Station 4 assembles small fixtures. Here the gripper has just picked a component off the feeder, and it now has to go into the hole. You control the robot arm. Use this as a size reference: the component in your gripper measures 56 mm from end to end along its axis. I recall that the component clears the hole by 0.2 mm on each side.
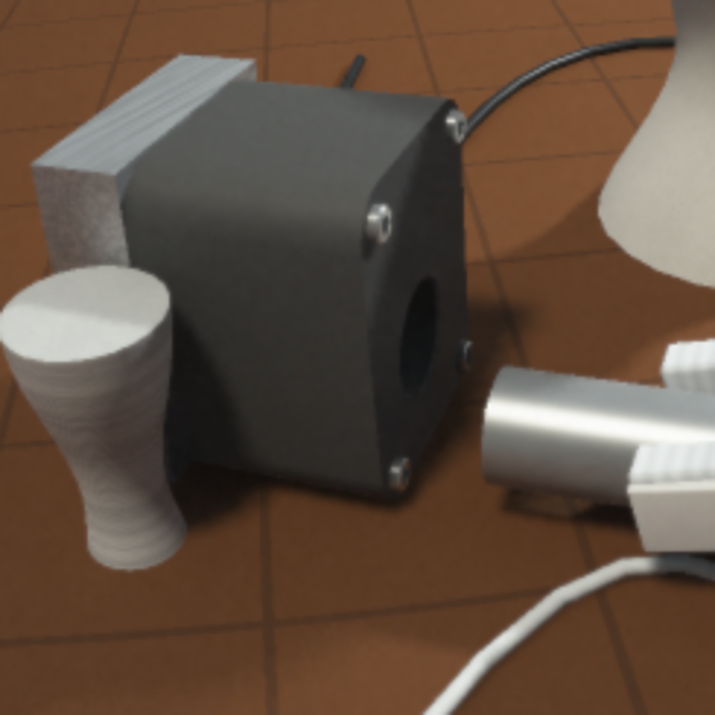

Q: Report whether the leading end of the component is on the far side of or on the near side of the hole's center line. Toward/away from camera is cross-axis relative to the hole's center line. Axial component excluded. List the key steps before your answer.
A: Leading end at (498, 425), hole at (421, 338)
Gap along the axis ≈ 15.4 mm
Pushed straight in, it lands at (405, 410)
Its miss has a component of 4.6 px to the near side
Scale that way ≈ 1.87 px/mm
Offset = 4.6 / 1.87 = 2.5 mm
So: near side
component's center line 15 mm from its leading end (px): (592, 439)
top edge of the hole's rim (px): (430, 280)
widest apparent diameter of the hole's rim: 118 px
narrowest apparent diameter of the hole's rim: 36 px
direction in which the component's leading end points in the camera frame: [-0.97, -0.11, 0.20]
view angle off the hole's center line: 73°
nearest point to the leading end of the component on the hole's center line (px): (512, 351)
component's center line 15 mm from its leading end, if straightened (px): (592, 439)
